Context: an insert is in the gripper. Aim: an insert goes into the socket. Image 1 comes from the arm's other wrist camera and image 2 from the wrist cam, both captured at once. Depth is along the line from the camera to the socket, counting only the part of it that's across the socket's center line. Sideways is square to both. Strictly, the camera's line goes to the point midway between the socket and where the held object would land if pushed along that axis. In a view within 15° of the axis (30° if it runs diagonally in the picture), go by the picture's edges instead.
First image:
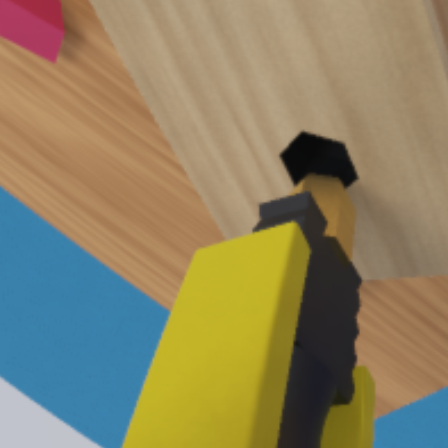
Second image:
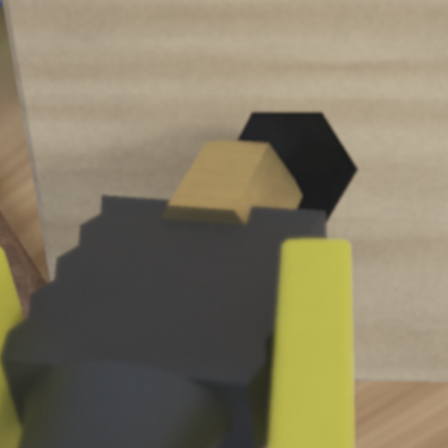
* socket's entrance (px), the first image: (318, 166)
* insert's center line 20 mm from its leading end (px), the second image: (196, 279)
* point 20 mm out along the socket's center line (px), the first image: (280, 235)

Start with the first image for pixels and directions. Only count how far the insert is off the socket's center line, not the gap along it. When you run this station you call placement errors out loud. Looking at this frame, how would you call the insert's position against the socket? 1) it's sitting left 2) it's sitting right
2

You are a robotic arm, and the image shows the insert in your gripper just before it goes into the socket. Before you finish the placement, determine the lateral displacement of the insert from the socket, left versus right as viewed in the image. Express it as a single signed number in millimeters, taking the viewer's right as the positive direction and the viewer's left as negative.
+2.9 mm
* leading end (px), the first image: (321, 193)
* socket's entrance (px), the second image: (289, 169)

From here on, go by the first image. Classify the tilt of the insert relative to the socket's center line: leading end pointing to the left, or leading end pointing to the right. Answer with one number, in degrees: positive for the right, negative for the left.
-13

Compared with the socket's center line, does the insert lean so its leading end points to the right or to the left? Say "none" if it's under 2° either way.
left
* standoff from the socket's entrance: 2.9 mm
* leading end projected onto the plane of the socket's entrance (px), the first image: (326, 184)
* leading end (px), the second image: (249, 177)
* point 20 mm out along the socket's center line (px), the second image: (269, 241)

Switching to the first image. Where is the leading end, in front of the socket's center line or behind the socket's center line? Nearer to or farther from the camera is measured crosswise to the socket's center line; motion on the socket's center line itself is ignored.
behind

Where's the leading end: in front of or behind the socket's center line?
behind
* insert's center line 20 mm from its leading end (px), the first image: (309, 275)
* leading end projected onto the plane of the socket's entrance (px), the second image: (252, 168)
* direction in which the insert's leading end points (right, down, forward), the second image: [0.19, -0.61, 0.77]
